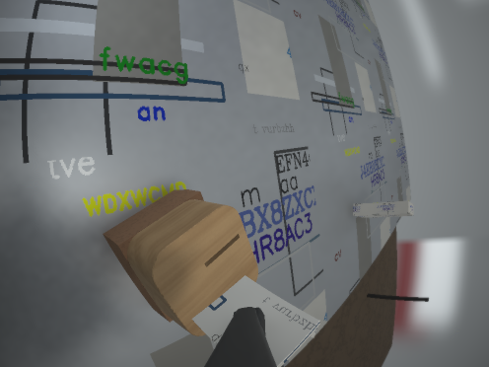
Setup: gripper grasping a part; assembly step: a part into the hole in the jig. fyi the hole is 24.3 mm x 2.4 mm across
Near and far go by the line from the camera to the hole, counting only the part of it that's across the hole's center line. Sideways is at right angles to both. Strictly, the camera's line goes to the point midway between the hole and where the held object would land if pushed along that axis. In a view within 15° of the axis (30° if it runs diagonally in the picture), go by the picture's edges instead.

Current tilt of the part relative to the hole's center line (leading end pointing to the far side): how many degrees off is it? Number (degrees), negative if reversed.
1.3
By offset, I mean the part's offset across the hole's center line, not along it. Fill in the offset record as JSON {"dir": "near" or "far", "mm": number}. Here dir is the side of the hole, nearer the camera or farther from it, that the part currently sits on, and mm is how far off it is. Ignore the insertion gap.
{"dir": "near", "mm": 21.1}
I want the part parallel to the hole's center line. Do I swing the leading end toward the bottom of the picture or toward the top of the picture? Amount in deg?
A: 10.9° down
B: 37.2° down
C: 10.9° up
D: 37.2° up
A
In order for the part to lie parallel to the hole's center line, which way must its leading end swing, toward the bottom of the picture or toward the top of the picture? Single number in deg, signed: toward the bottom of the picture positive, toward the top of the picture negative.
10.9
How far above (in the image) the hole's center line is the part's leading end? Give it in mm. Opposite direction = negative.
-18.8
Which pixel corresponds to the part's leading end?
(220, 298)
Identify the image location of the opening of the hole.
(223, 249)
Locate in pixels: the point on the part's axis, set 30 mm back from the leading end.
(287, 349)
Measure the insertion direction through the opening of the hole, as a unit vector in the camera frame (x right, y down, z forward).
[-0.76, 0.03, 0.65]
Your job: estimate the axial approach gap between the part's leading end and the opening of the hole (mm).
28.1 mm
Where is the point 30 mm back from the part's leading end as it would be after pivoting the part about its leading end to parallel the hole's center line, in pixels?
(297, 332)
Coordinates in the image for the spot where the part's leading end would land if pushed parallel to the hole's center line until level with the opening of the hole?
(173, 272)
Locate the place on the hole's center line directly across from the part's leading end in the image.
(270, 265)
